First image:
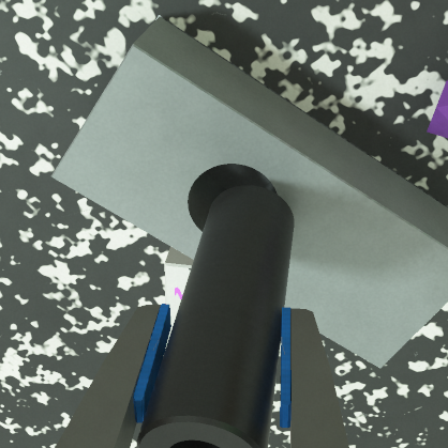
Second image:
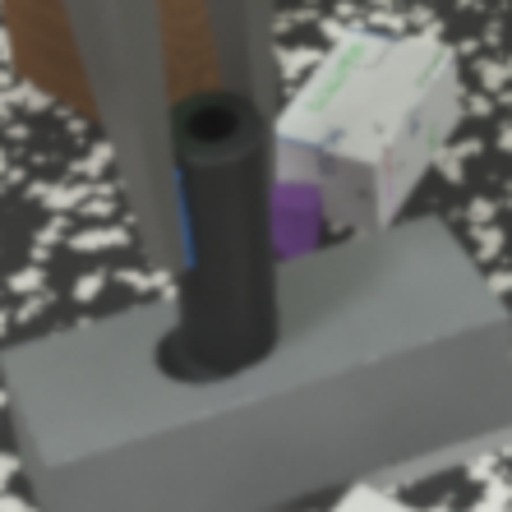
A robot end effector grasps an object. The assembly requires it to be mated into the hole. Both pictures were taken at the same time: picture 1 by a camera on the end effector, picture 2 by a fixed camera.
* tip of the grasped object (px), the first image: (251, 220)
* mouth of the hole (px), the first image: (233, 204)
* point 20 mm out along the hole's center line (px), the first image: (224, 253)
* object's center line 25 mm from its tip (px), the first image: (234, 300)
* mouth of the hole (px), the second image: (206, 349)
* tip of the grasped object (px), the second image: (229, 334)
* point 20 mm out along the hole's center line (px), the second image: (193, 270)
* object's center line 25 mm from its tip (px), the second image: (222, 246)
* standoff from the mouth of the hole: 2 mm
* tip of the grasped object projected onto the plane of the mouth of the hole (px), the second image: (230, 341)
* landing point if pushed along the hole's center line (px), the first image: (251, 216)
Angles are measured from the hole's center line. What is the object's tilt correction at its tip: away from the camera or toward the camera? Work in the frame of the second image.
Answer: The tip needs 9° toward the camera.
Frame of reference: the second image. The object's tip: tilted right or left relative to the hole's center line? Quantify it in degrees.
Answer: left, 3°
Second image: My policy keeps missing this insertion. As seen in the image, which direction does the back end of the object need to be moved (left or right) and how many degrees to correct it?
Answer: Left, 3 degrees
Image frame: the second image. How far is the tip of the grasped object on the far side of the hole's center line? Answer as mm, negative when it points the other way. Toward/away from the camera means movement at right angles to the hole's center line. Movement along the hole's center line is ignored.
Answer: 1
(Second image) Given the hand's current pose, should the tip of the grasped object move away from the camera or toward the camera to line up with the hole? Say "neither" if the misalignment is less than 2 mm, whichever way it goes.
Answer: neither
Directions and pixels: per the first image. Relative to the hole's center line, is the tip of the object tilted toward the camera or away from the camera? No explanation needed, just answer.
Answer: toward
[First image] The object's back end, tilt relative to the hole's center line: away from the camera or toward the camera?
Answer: away
